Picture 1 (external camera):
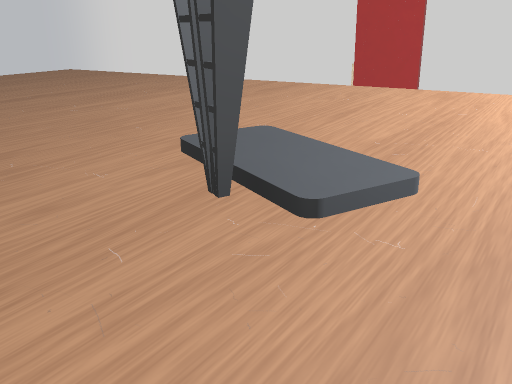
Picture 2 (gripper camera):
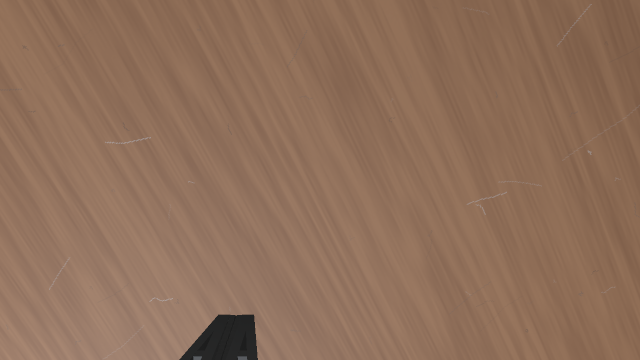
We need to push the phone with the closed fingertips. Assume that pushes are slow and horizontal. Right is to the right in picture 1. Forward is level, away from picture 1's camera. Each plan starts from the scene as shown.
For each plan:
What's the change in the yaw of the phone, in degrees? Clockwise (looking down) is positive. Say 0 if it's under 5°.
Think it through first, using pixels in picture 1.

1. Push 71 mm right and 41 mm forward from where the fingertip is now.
Center of mass: (281, 159)
Path: (218, 193) to (345, 168)
Looking along the push, its line passes 36 mm right of the center of mass.
Pushing on the right turns it counterclockwise.
Answer: -34

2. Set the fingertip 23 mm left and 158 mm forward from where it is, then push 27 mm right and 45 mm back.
Center of mass: (281, 159)
Path: (205, 129) to (235, 142)
Looking along the push, its line passes 1 mm right of the center of mass.
That leaves almost no lever to turn it.
Answer: 0
